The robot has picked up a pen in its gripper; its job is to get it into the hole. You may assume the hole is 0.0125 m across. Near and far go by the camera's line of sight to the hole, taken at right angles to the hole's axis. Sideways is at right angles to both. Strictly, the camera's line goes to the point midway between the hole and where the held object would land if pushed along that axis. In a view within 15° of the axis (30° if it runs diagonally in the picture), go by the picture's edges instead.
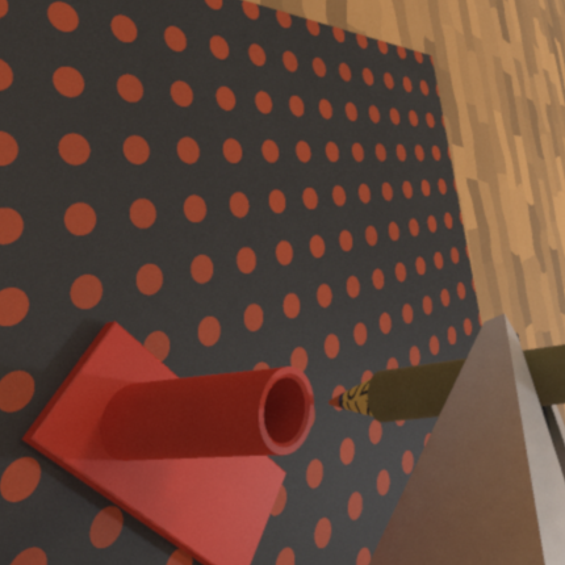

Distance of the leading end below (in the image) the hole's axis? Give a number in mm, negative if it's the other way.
-0.8
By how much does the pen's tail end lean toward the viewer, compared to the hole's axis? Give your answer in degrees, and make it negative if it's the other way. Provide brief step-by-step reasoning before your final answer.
If it were straight, the pen would be seen about 52° from end-on
It's seen about 50° from end-on
Its tail end leans 52 - 50 = 2° toward the viewer, so its leading end points away from the viewer
Answer: 2
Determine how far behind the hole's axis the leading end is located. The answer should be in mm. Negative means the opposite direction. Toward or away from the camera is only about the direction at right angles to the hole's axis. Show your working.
Leading end at [330, 402], hole at [287, 409]
Gap along the axis ≈ 1.3 mm
Pushed straight in, it lands at [325, 402]
Its miss has a component of 37.6 px away from the viewer
Scale that way ≈ 3.08 px/mm
Offset = 37.6 / 3.08 = 12.2 mm
Answer: 12.2
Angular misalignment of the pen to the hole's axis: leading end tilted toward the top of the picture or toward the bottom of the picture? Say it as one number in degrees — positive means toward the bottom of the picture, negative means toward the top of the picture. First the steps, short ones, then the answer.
Leading end at [330, 402]
50 mm back along its center line: [534, 377]
If it were straight, that would be at [538, 386]
The difference has a component of 9.6 px toward the top of the picture
At about 5.67 px/mm, that's 9.6 / 5.67 = 1.7 mm
Its tail end leans asin(1.7 / 50) = 2° that way, so its leading end points toward the bottom of the picture
Answer: 2
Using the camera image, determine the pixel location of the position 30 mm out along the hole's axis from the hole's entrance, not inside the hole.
[410, 400]
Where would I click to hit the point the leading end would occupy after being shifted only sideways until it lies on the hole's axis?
[292, 409]
